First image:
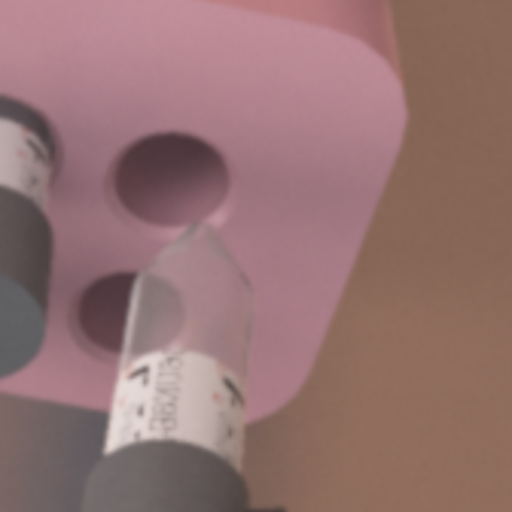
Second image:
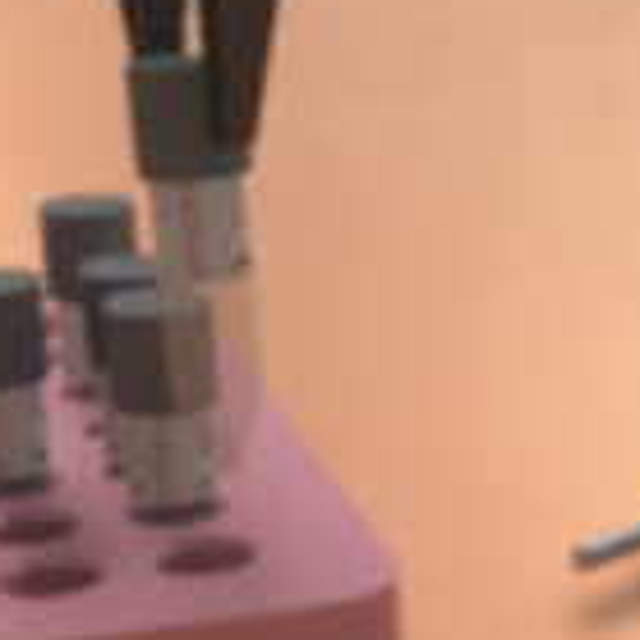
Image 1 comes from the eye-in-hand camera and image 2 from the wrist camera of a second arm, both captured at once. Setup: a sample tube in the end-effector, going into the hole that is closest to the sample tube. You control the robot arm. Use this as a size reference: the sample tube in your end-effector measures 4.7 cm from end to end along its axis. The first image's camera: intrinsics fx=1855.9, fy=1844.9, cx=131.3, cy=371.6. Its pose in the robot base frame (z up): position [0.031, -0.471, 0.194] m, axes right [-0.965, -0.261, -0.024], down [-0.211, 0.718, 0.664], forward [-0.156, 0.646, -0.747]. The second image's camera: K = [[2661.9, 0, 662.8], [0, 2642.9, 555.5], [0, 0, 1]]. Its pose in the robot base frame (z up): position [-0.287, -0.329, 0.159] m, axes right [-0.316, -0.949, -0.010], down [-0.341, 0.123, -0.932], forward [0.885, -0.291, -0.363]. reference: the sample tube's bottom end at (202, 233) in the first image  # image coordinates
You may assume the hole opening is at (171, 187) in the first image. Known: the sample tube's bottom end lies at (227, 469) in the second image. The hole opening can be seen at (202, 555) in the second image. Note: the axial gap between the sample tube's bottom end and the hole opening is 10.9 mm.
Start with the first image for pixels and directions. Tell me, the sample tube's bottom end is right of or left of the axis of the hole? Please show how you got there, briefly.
Tip at (202, 233), hole at (171, 187)
Gap along the axis ≈ 10.9 mm
Pushed straight in, it lands at (201, 164)
Its miss has a component of 29.5 px right
Scale that way ≈ 10.38 px/mm
Offset = 29.5 / 10.38 = 2.8 mm
Answer: Right

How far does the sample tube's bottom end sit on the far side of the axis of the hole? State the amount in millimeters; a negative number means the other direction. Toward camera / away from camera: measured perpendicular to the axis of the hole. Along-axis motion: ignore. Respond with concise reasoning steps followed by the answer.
The first image: tip at (202, 233), hole at (171, 187)
The second image: tip at (227, 469), hole at (202, 555)
Let g be the gap along the axis, d the offset away from the first image's camera, and s the offset to the right in the first image
s ≈ 2.8 mm
In the first image it looks 4.1 mm out along the axis: 0.59 g + 0.81 d - 0.01 s = 4.1
In the second image it looks 9.6 mm out along the axis: 0.93 g - 0.14 d - 0.33 s = 9.6
Solving: g = 10.9 mm, d = -2.8 mm
Answer: -2.8

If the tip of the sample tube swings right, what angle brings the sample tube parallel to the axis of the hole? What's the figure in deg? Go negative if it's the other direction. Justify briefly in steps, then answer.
Tip at (202, 233)
30 mm back along its center line: (172, 460)
If it were straight, that would be at (203, 461)
The difference has a component of 30.8 px left
At about 12.59 px/mm, that's 30.8 / 12.59 = 2.4 mm
Its tail end leans asin(2.4 / 30) = 5° that way, so its tip points right
Answer: -5
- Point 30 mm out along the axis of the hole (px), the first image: (169, 394)
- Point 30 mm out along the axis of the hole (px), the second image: (182, 307)
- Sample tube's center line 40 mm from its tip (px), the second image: (189, 120)
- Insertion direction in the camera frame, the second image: [0.01, 0.93, 0.36]
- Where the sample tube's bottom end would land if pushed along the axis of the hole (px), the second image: (234, 558)

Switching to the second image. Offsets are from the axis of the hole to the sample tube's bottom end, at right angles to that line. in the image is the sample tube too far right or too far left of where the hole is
too far right

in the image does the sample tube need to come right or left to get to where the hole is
left
